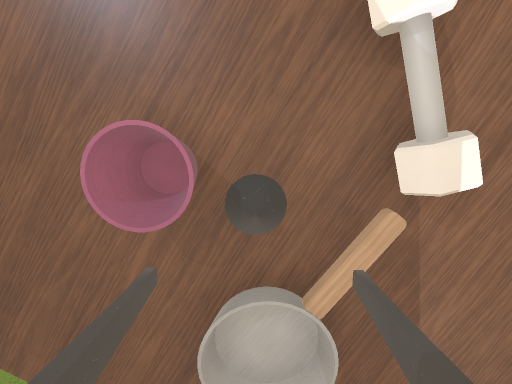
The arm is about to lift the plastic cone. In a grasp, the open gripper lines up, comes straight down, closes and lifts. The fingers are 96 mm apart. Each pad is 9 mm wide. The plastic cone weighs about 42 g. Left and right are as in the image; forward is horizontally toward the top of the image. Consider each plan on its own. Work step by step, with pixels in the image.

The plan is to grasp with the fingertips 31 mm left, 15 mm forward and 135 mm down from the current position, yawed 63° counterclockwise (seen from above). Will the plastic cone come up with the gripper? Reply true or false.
Open fingertips: [201, 236] and [247, 148]
Their height above the table: 24 mm
Way in: clear.
Between the pads: nothing. They close 16 mm to the side of it.
Answer: false

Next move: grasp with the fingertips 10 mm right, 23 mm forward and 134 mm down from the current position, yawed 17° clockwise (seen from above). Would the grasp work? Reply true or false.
Open fingertips: [217, 169] and [314, 200]
Their height above the table: 24 mm
Way in: clear.
Between the pads: nothing. They close 8 mm to the side of it.
Answer: false

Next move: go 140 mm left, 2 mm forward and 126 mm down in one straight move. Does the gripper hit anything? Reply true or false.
Path of the gripper's tip: [255, 275] to [104, 209]
Height above the table: 158 mm to 32 mm
After 146 mm, a finger hits the cup at [176, 218].
Answer: true
